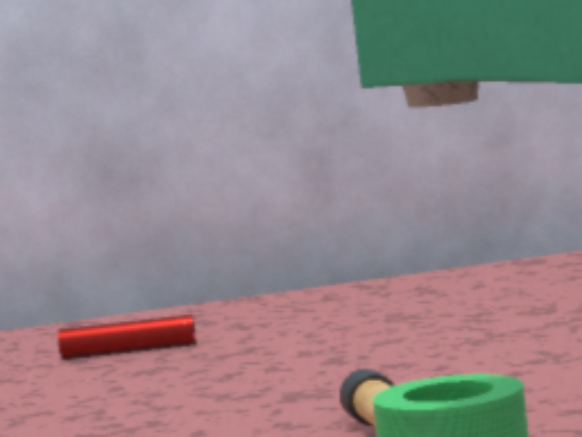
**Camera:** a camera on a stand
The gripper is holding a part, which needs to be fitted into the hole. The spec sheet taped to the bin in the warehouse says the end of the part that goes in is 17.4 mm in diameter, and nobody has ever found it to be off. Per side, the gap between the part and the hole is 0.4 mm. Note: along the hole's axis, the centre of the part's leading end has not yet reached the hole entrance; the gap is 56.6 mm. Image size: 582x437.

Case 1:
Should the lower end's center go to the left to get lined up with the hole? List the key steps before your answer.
Lower end at (442, 103), hole at (448, 391)
Gap along the axis ≈ 56.6 mm
Pushed straight in, it lands at (472, 390)
Its miss has a component of 24.7 px to the right
Scale that way ≈ 5.03 px/mm
Offset = 24.7 / 5.03 = 4.9 mm
=> yes

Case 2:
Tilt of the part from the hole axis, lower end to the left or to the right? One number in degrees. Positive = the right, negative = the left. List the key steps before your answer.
Lower end at (442, 103)
10 mm back along its center line: (437, 50)
If it were straight, that would be at (437, 50)
The difference has a component of 0.0 px to the right
At about 5.26 px/mm, that's 0.0 / 5.26 = 0.0 mm
Its tail end leans asin(0.0 / 10) = 0° that way
=> 0
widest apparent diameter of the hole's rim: 91 px
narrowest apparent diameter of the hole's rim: 19 px
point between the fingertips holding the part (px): (384, 18)
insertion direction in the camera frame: [0.09, 0.96, 0.25]
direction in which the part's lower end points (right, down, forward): [0.09, 0.96, 0.25]
